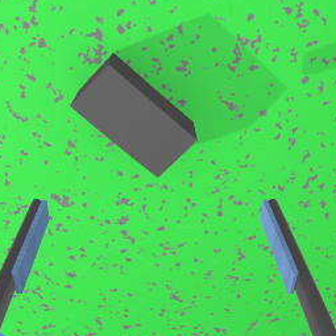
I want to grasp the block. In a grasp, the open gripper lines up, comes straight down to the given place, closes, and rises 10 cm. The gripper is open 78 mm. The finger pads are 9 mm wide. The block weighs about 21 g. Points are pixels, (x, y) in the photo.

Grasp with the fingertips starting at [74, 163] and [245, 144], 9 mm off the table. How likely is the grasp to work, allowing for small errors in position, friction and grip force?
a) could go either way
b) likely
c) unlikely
c
